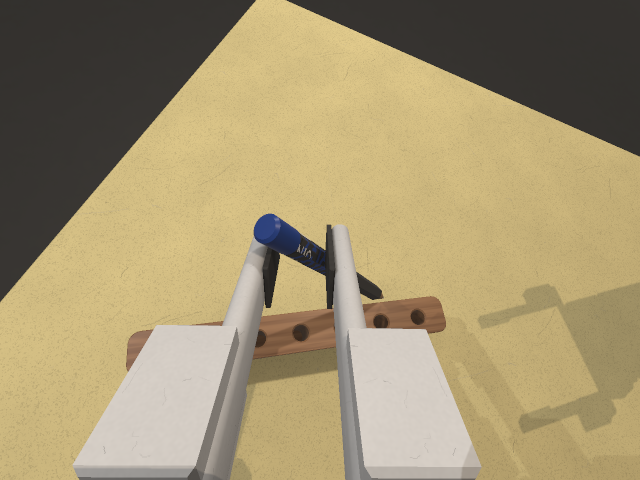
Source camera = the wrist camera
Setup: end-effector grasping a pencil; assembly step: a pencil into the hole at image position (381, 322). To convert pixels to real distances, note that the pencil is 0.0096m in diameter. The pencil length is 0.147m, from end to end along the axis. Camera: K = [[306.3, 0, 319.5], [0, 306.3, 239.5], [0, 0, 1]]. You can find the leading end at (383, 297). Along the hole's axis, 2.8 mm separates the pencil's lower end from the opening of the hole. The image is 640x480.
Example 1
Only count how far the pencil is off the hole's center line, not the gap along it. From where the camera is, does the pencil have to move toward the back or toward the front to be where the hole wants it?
front

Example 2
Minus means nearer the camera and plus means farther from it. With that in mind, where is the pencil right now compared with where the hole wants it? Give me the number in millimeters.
+7.9 mm

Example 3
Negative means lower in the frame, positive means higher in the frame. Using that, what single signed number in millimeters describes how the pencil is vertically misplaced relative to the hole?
+14.7 mm

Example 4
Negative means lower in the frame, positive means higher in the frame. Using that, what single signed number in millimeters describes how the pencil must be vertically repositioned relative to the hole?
-14.7 mm

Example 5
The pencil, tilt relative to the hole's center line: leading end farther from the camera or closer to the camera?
farther

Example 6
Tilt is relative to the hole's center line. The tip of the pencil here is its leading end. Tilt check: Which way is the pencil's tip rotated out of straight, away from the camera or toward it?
The tip is rotated 32° away from the camera.

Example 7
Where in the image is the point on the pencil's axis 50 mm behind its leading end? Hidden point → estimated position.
(362, 285)

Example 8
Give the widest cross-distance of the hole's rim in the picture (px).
16 px

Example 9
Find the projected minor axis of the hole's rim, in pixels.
14 px

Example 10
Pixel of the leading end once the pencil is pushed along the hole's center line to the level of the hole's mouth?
(381, 298)

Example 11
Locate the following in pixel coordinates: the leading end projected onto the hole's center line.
(382, 321)
